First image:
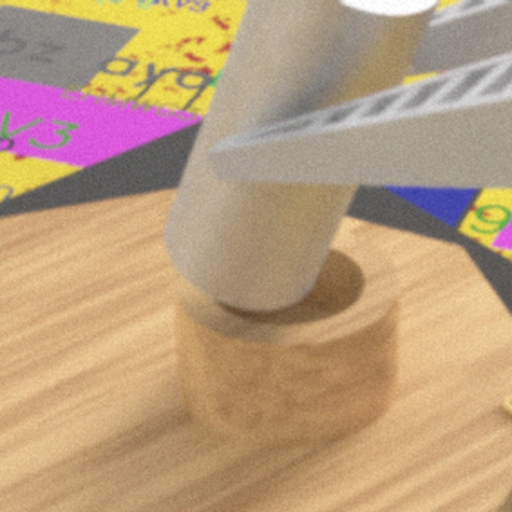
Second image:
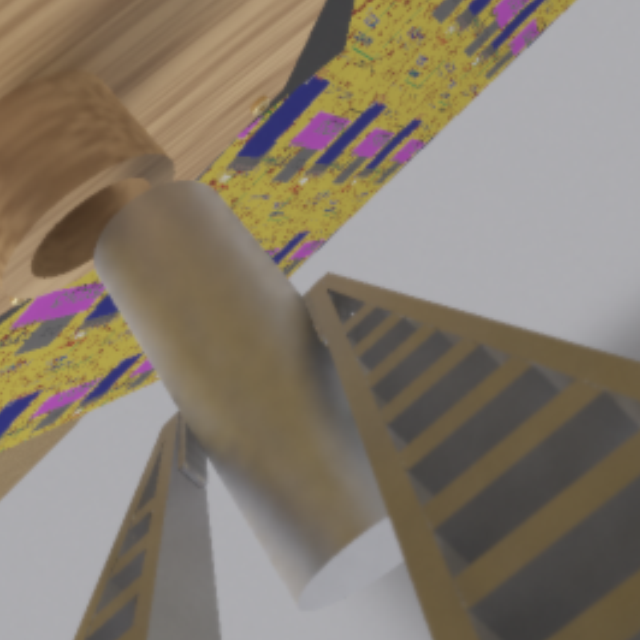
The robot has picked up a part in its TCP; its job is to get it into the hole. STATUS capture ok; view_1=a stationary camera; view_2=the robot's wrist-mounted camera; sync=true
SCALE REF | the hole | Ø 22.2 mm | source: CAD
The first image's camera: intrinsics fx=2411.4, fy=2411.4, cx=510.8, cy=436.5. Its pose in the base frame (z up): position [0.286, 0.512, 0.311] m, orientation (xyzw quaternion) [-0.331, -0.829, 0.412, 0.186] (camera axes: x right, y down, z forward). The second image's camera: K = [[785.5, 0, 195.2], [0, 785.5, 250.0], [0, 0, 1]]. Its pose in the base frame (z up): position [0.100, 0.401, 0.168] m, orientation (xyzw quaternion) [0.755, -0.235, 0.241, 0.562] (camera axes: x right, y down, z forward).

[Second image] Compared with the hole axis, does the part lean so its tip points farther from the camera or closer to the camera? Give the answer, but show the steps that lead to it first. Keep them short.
If it were straight, the part would be seen about 73° from end-on
It's seen about 52° from end-on
Its rear end leans 73 - 52 = 21° closer to the camera, so its tip points farther from the camera
So: farther

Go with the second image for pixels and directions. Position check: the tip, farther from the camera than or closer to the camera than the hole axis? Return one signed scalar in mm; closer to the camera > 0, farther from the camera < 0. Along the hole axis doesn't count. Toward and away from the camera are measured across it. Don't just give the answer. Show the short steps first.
The second image: tip at (161, 238), hole at (92, 229)
The first image: tip at (241, 250), hole at (286, 281)
Let g be the gap along the axis, d the offset away from the second image's camera, and s the offset to the right in the second image
s ≈ 7.0 mm
In the second image it looks 7.5 mm out along the axis: 0.94 g + 0.35 d - 0.01 s = 7.5
In the first image it looks -6.1 mm across the axis (right is positive): -0.67 d - 0.74 s = -6.1
Solving: g = 7.5 mm, d = 1.4 mm
So: -1.4

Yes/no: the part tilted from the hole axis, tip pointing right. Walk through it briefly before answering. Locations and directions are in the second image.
Tip at (161, 238)
50 mm back along its center line: (360, 523)
If it were straight, that would be at (390, 510)
The difference has a component of 32.7 px left
At about 8.08 px/mm, that's 32.7 / 8.08 = 4.0 mm
Its rear end leans asin(4.0 / 50) = 5° that way, so its tip points right
So: yes
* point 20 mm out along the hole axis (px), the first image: (283, 158)
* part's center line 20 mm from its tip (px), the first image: (283, 147)
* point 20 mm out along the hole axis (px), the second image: (175, 330)
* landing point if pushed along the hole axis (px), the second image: (130, 202)
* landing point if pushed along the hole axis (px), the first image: (243, 297)
